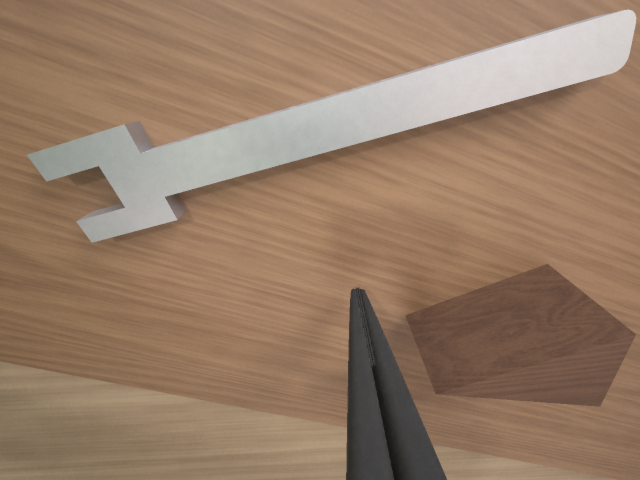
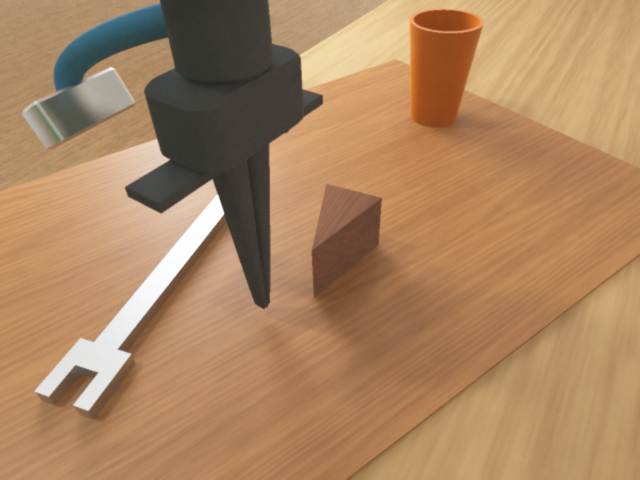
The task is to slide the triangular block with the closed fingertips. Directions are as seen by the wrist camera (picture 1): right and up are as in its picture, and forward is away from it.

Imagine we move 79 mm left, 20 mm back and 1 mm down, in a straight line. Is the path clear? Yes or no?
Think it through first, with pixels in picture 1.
Path of the gripper's tip: (356, 294) to (165, 306)
Height above the table: 8 mm to 25 mm
Nothing is in the way.
Answer: Yes

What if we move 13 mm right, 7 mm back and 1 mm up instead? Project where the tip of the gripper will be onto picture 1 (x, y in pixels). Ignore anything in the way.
(388, 295)

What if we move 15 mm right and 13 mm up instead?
(388, 266)
